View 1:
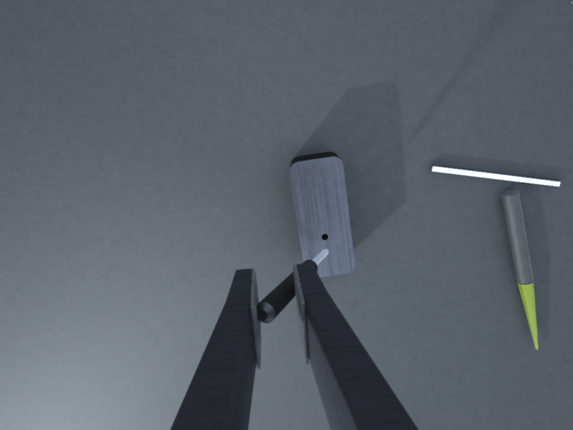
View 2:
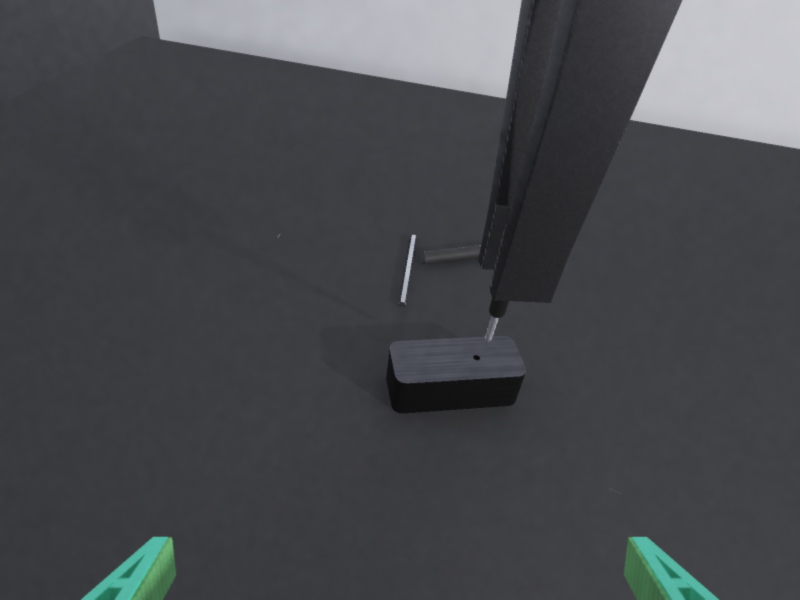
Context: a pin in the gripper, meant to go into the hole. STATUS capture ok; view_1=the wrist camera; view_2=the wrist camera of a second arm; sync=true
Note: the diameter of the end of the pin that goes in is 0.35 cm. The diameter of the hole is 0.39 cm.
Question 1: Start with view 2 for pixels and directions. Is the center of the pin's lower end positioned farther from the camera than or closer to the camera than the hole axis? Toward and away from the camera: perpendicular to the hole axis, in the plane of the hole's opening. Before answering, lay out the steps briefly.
View 2: leading end at (487, 342), hole at (476, 357)
View 1: leading end at (327, 249), hole at (324, 237)
Let g be the gap along the axis, d the offset away from view 2's camera, and s the offset to the right in view 2
s ≈ 3.1 mm
In view 2 it looks 9.2 mm out along the axis: 0.71 g + 0.7 d - 0.01 s = 9.2
In view 1 it looks 0.2 mm across the axis (right is positive): 0.87 d - 0.49 s = 0.2
Solving: g = 11.1 mm, d = 2.0 mm
=> farther
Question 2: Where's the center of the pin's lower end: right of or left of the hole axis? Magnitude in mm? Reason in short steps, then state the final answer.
Leading end at (487, 342), hole at (476, 357)
Gap along the axis ≈ 11.0 mm
Pushed straight in, it lands at (483, 356)
Its miss has a component of 5.9 px right
Scale that way ≈ 1.92 px/mm
Offset = 5.9 / 1.92 = 3.1 mm
=> right, 3.1 mm
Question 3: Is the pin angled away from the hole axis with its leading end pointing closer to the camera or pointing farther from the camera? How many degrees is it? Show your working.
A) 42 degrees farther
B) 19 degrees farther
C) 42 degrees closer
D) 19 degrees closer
If it were straight, the pin would be seen about 47° from end-on
It's seen about 28° from end-on
Its tail end leans 47 - 28 = 19° closer to the camera, so its leading end points farther from the camera
=> B
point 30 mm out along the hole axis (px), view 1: (328, 256)
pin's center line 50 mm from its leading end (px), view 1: (298, 279)
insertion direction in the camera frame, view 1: [0.03, -0.27, 0.96]
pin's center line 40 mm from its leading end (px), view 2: (499, 303)
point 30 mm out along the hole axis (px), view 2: (487, 315)
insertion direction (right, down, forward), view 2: [-0.09, 0.76, 0.65]
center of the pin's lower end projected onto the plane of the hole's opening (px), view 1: (326, 242)
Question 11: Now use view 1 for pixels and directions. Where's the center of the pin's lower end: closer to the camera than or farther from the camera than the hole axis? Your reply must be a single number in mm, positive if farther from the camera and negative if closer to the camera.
3.6
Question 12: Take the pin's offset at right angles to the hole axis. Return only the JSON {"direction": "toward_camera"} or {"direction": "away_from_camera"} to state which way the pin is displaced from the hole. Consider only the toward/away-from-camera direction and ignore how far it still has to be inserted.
{"direction": "away_from_camera"}
